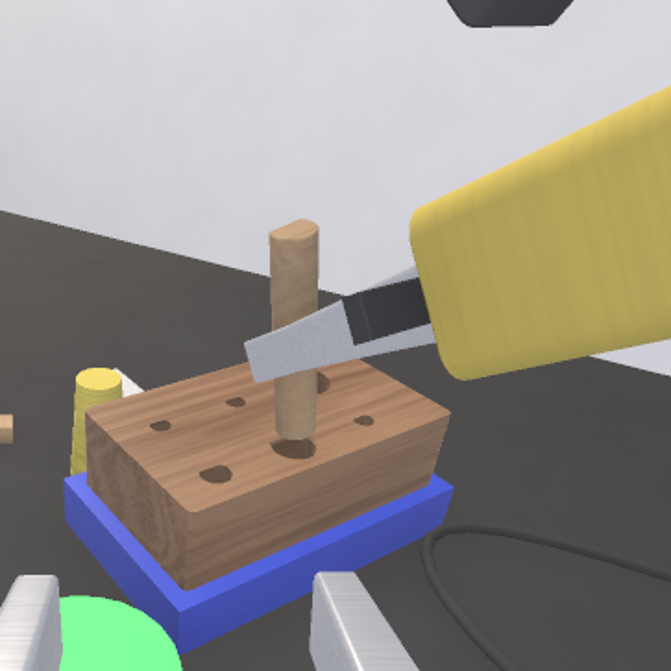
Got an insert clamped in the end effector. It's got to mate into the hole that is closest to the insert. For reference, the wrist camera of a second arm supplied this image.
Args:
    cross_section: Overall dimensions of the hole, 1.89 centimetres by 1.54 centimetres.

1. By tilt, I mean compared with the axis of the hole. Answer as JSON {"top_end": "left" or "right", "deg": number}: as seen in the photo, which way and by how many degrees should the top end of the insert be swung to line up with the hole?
{"top_end": "right", "deg": 7}
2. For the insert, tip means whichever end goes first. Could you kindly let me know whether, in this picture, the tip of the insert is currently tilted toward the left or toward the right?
The tip is tilted toward the right.
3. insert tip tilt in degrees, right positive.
7
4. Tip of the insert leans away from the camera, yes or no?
Yes
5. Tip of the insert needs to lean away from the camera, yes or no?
No
